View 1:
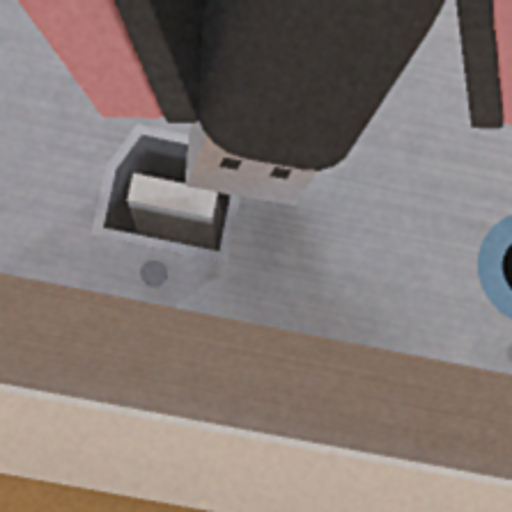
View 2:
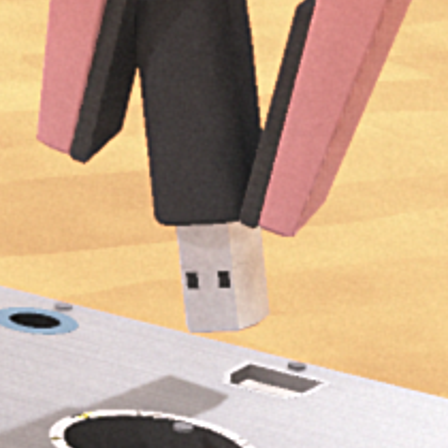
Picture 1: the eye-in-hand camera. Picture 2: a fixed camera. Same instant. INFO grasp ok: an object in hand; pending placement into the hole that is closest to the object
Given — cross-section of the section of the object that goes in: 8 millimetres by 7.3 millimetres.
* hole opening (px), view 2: [271, 381]
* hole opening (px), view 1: [171, 191]
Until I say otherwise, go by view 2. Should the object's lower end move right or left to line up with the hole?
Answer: right
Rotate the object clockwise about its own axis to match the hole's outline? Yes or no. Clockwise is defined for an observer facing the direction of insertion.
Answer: yes
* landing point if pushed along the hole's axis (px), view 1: [246, 181]
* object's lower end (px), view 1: [243, 150]
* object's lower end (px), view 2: [224, 325]
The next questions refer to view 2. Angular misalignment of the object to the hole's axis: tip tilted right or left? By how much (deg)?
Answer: 13° right
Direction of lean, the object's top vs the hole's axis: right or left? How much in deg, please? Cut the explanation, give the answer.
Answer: 13° left
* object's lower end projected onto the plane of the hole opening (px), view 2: [218, 374]
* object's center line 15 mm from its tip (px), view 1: [287, 61]
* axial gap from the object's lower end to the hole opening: 6 mm
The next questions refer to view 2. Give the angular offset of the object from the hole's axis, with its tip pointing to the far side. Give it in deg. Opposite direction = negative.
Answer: -5
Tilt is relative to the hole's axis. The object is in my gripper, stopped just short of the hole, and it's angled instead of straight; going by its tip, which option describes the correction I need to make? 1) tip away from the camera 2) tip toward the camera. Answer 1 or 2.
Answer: 1
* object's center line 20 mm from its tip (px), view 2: [204, 140]
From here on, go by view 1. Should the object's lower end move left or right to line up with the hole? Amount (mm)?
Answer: 6 mm left
